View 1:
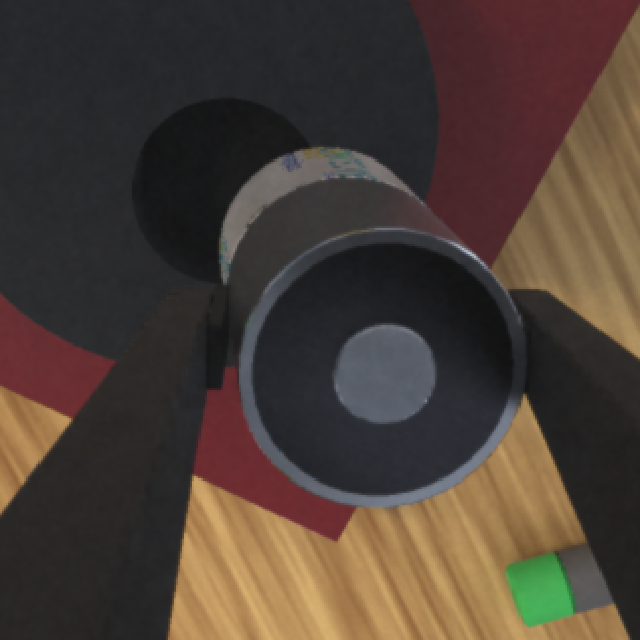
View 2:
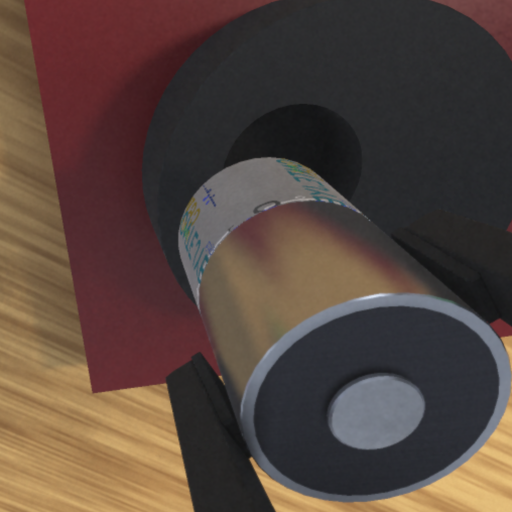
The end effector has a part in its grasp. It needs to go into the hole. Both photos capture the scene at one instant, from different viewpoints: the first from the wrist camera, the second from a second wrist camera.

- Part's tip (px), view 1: (323, 249)
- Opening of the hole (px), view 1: (226, 192)
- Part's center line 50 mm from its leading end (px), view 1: (369, 342)
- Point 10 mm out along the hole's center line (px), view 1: (226, 202)
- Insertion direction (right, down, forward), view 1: [-0.04, -0.20, 0.98]
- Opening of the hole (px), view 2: (291, 174)
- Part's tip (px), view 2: (256, 233)
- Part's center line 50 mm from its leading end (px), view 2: (341, 362)
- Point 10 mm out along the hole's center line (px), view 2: (305, 186)
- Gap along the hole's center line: 26.4 mm
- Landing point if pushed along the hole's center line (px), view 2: (226, 197)
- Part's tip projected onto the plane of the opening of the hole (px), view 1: (313, 216)

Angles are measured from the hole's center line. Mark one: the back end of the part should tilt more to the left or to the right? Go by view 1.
left

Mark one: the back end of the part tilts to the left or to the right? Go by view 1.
right

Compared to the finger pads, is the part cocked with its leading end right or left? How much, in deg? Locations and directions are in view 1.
Left, 5.0°

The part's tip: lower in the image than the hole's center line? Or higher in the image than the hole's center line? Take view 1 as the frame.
Lower

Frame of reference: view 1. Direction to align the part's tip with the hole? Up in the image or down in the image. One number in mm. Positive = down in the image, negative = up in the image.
-4.5

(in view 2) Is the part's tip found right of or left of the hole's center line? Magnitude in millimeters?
Left, 15.0 mm

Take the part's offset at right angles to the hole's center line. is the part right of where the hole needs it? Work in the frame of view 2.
no
